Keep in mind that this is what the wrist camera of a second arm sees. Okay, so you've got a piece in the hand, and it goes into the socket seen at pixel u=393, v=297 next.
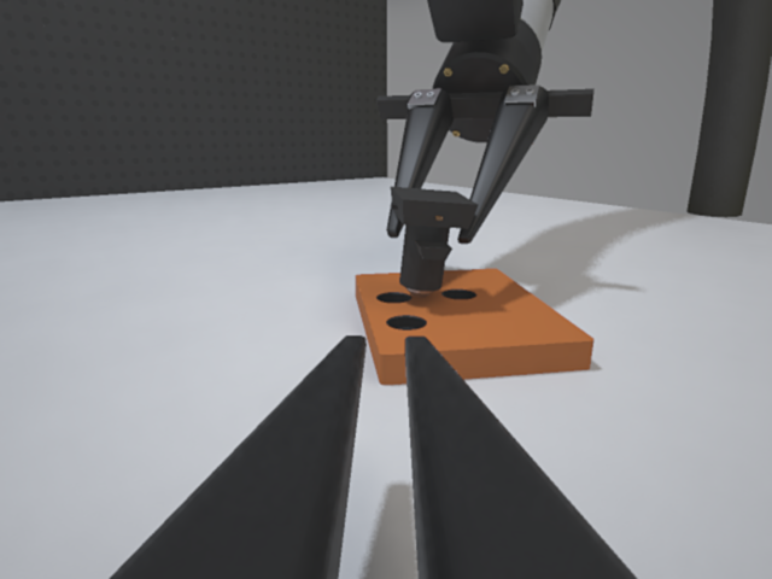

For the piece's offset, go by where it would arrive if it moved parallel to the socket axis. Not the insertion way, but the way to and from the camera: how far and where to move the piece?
4 mm farther from the camera

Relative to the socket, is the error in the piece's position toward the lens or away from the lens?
Toward the lens

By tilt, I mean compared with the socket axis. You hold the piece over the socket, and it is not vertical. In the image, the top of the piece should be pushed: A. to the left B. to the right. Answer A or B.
A

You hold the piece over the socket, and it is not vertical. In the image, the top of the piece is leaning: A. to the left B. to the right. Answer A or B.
B

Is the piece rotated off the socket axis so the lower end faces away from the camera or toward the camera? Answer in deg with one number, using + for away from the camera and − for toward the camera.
2

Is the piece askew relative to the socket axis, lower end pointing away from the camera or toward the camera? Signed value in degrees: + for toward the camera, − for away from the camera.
-2
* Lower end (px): (419, 294)
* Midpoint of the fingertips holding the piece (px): (426, 238)
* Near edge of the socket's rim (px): (393, 303)
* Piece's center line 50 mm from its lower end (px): (430, 201)
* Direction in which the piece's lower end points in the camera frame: [-0.09, 0.93, 0.35]
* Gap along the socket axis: 3 mm
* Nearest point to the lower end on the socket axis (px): (393, 291)
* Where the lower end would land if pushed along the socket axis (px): (419, 300)
